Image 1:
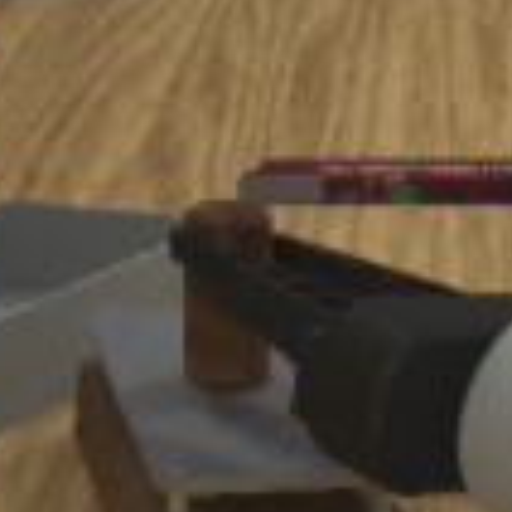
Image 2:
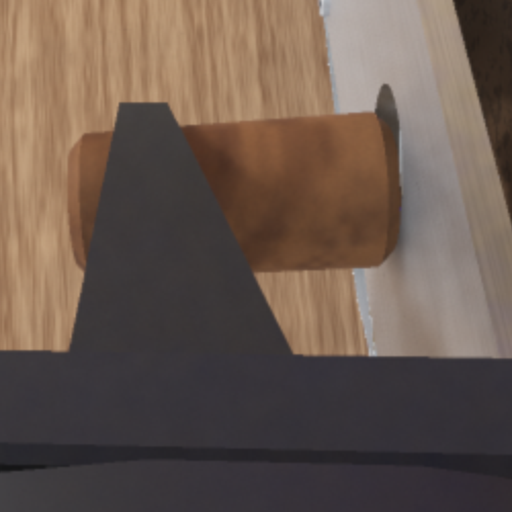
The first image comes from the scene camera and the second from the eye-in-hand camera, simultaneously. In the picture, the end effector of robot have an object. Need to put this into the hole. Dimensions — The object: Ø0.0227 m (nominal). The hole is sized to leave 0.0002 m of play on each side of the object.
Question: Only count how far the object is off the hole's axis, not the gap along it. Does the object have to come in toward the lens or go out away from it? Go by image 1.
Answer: out

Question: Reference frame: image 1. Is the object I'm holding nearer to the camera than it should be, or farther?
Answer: It's nearer than it should be.
